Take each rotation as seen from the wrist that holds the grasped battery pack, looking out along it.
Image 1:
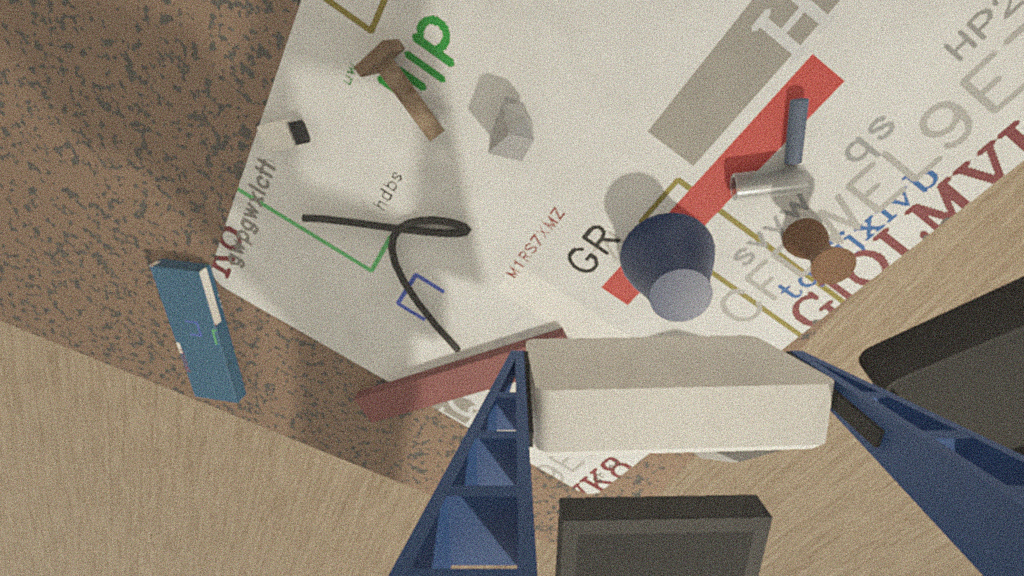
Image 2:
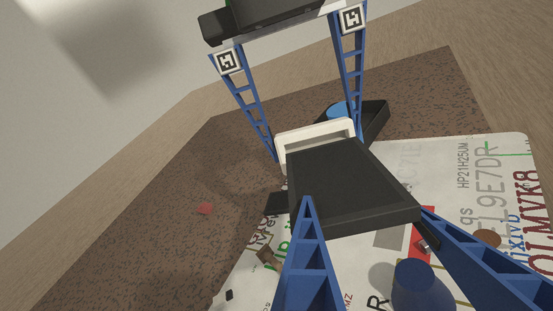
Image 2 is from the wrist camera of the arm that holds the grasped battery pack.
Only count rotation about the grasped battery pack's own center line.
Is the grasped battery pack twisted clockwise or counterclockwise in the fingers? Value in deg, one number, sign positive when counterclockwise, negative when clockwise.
16
